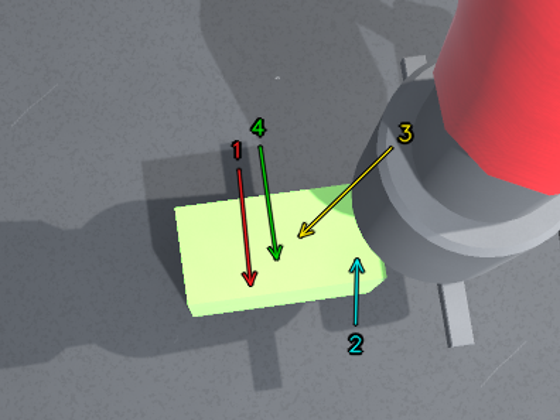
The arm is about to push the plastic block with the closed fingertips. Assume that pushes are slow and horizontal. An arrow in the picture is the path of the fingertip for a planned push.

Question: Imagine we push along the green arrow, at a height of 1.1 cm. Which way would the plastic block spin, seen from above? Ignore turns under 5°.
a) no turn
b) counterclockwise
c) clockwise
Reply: a
